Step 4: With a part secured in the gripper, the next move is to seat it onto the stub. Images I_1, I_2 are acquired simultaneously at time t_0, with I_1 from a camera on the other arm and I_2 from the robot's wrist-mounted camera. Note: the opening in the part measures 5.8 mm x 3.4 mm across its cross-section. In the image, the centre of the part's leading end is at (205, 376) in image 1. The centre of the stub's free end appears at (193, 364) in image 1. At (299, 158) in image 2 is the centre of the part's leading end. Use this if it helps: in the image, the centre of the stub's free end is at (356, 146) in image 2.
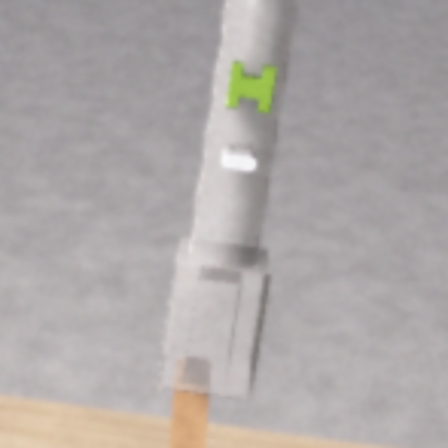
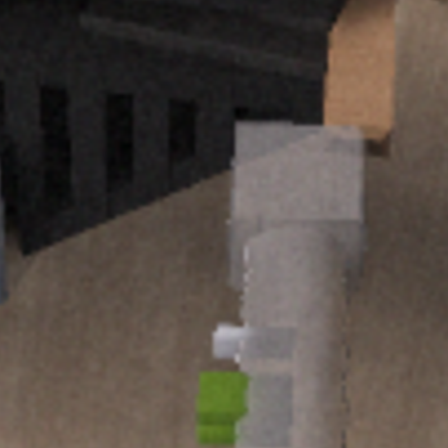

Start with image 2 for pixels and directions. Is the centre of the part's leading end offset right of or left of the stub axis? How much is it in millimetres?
4.3 mm left

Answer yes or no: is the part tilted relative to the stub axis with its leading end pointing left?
yes

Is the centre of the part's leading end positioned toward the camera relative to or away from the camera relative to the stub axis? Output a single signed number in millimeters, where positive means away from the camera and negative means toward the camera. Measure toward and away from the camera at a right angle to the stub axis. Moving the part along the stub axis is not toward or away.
+1.1

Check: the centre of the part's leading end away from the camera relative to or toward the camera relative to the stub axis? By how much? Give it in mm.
1.1 mm away

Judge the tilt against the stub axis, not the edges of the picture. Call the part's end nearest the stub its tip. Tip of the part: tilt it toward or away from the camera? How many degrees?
Away, 4°
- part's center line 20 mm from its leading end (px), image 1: (241, 138)
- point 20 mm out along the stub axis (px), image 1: (210, 135)
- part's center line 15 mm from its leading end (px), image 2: (295, 303)
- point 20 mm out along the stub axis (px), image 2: (345, 328)
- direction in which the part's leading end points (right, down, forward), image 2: [-0.03, -0.63, 0.78]
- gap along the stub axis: 0.6 mm
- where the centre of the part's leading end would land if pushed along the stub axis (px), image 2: (300, 153)
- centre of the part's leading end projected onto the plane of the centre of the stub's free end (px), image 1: (204, 383)
